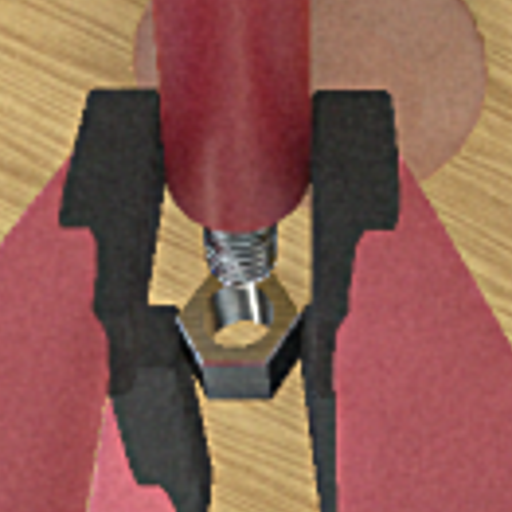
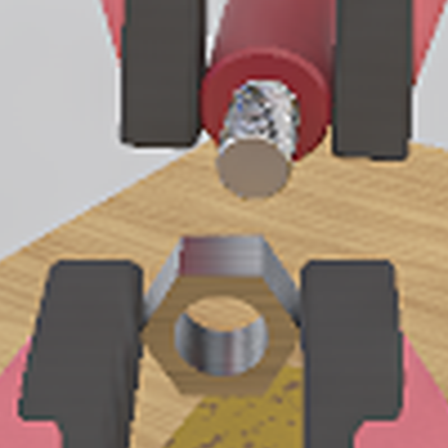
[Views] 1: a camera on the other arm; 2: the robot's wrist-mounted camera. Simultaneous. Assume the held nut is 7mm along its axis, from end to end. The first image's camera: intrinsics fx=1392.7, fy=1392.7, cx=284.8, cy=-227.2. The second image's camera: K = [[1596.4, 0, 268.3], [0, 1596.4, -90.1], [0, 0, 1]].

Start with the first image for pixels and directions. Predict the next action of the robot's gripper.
Tilt the held nut's back end 4.5° to the left, pivoting on its leading end. Move the held nut 0.0007 m to the right and 0.0044 m toward the viewer. Then slide it straight on.
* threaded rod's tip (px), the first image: (241, 257)
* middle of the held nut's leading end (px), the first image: (237, 314)
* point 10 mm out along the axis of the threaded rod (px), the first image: (244, 316)
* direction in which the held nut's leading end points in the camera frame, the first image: [-0.09, -0.84, -0.53]
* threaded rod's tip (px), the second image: (253, 168)
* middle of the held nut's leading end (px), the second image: (224, 293)
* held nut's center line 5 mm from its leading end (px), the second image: (221, 324)
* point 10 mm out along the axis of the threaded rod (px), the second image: (242, 221)
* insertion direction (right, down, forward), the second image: [0.09, -0.36, 0.93]
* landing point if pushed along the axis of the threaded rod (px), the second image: (242, 204)
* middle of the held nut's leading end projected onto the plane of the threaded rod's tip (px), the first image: (233, 225)

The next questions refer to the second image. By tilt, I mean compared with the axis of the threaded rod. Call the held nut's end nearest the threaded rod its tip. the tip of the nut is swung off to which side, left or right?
left
